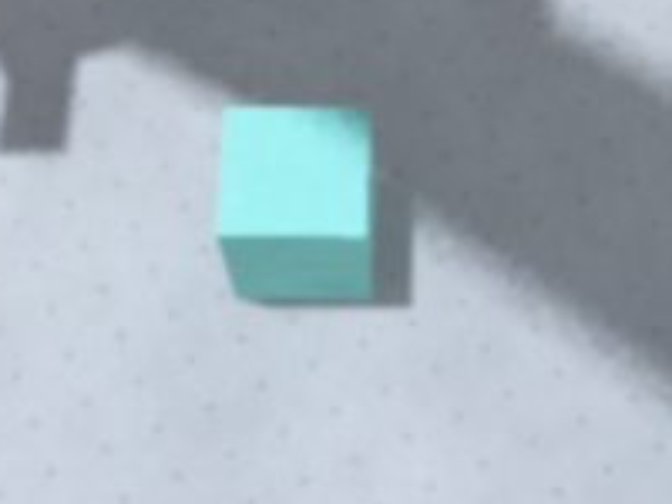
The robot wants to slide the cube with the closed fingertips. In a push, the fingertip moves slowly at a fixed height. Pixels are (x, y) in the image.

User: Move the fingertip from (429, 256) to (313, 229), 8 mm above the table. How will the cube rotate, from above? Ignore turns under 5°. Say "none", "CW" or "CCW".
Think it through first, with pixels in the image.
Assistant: In the image, it goes mostly left.
The center of mass is at (300, 206). Projected to the push's height, it's at (304, 227).
The push's line passes through the center of mass.
Pushing left, through the center of mass, slides it with almost no turn.
Answer: none
